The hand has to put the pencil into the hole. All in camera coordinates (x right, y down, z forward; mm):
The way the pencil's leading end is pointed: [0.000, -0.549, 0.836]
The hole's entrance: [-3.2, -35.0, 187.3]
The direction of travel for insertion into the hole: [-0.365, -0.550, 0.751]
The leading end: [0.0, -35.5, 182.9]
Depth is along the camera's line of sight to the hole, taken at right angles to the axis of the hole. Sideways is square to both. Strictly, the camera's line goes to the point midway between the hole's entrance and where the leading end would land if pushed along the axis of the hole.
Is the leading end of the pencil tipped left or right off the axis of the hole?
right
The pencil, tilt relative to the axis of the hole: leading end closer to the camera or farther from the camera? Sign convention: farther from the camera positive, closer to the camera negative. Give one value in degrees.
15.6
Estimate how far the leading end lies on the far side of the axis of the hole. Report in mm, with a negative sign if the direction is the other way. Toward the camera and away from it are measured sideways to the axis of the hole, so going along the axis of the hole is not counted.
-1.4
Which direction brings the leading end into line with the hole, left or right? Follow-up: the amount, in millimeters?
left, 3.2 mm
